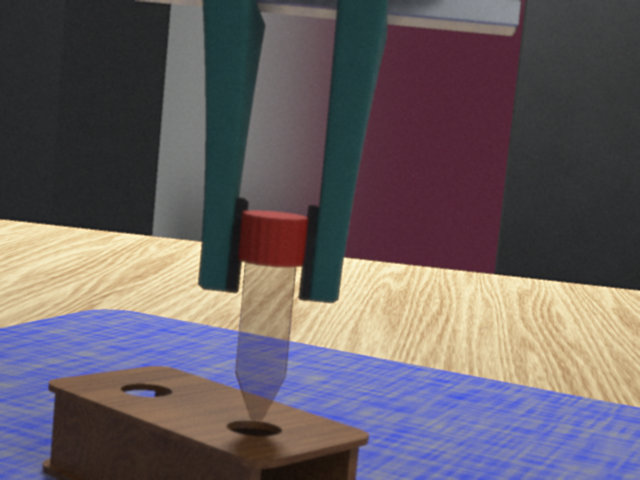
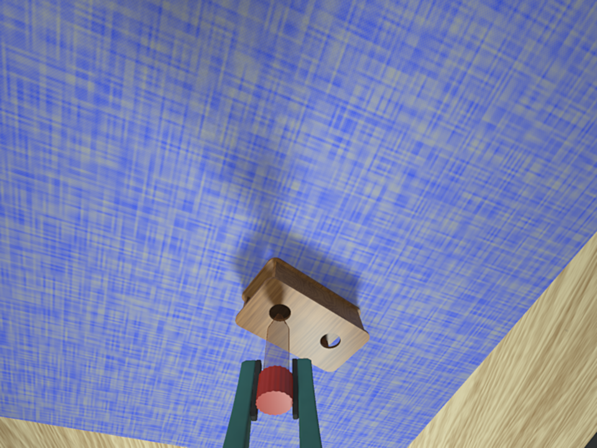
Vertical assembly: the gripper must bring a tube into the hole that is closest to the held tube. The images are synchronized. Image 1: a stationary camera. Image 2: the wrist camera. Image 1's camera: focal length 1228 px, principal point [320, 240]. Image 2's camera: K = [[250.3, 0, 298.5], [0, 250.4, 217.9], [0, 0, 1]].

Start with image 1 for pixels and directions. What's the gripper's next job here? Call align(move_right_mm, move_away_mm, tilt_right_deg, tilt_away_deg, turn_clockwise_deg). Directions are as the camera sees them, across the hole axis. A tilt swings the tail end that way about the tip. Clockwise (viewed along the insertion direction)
align(-0.3, 0.1, 0, 0, 0)
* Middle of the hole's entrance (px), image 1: [254, 428]
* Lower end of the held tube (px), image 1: [256, 418]
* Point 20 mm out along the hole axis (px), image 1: [262, 339]
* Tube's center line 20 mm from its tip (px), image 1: [264, 329]
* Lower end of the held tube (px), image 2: [279, 315]
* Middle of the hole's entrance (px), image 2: [280, 312]
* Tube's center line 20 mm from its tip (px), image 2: [277, 346]
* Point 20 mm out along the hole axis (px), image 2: [278, 343]
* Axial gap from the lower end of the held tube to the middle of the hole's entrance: 2.2 mm
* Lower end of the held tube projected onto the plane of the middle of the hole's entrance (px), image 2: [279, 312]
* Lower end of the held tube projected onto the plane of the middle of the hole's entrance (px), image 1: [255, 428]
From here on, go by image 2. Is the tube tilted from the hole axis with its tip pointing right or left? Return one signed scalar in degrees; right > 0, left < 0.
0
